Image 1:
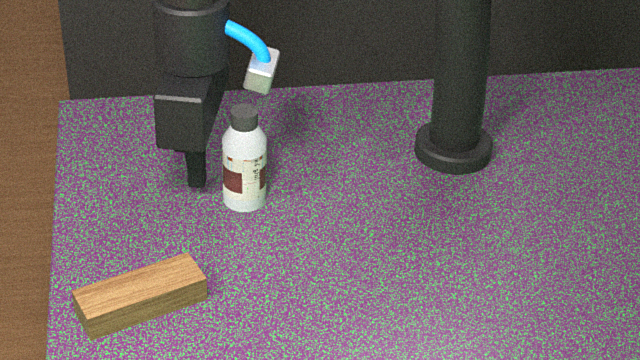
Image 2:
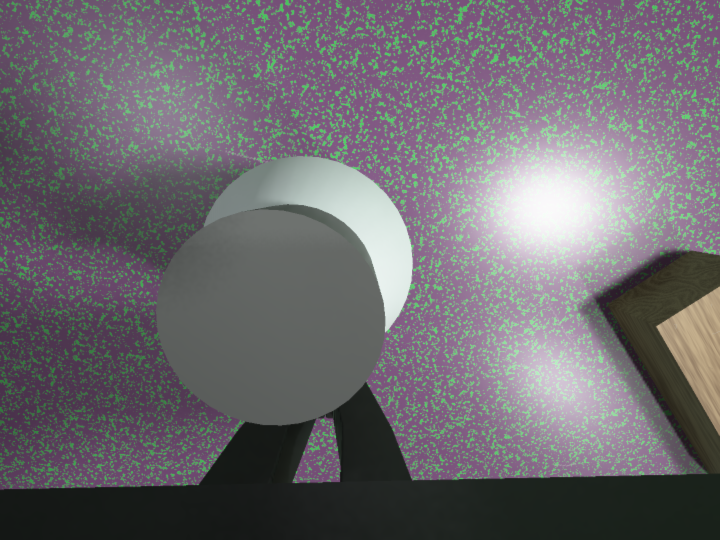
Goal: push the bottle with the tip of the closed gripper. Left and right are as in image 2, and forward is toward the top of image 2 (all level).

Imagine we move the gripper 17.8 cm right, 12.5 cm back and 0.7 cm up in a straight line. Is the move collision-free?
Yes
